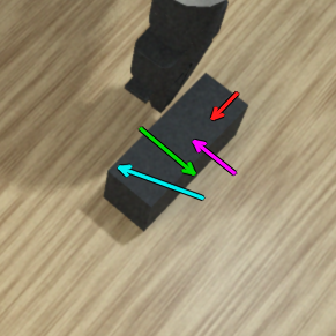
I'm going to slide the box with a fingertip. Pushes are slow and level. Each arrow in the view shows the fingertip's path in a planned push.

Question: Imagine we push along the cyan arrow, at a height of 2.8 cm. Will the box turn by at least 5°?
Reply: Yes.
